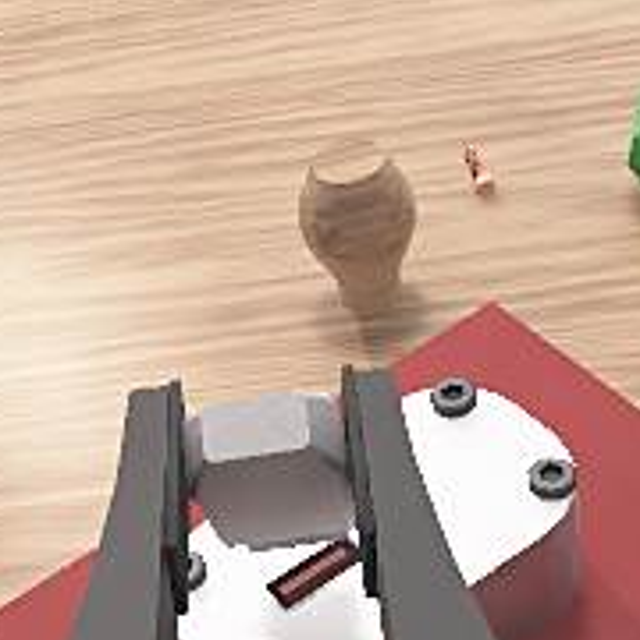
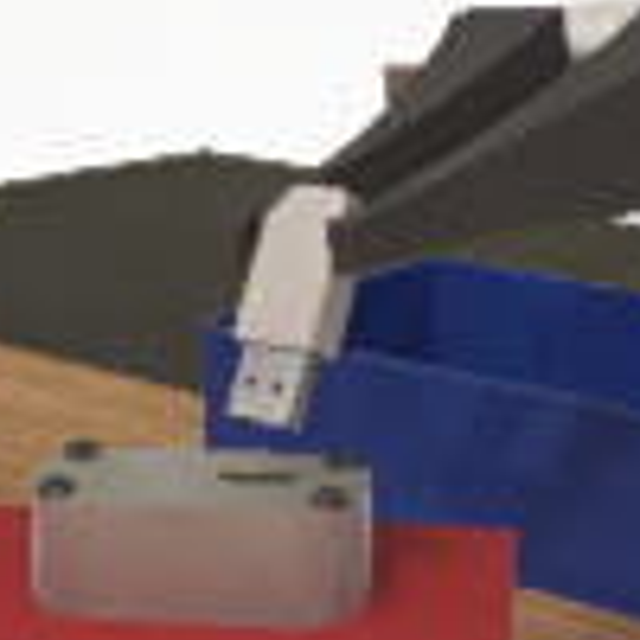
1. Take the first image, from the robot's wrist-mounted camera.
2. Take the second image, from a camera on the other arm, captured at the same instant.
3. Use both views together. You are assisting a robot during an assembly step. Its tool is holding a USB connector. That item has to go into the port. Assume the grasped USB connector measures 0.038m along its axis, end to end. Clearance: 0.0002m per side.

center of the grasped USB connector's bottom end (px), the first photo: (298, 528)
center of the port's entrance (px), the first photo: (316, 571)
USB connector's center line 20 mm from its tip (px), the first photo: (277, 481)
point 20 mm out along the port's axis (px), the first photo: (288, 464)
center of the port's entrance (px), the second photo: (256, 478)
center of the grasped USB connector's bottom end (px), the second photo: (263, 422)
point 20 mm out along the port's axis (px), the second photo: (258, 356)
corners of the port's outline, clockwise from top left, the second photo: (220, 471), (297, 475), (293, 484), (215, 481)
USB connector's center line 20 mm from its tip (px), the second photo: (296, 301)
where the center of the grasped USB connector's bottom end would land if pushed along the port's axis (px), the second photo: (262, 478)
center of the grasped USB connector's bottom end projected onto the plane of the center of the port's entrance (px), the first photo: (310, 575)

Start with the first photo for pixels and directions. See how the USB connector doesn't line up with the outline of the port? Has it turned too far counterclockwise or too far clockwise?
clockwise

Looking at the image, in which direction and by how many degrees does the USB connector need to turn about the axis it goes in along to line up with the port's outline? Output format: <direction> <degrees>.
counterclockwise 31

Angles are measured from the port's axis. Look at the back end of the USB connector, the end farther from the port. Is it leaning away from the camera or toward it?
Toward it

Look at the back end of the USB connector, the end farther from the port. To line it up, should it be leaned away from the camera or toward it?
Away

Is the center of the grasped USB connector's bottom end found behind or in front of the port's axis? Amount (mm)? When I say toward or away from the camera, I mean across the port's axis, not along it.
0.4 mm in front

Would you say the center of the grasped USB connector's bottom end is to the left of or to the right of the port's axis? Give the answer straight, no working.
left
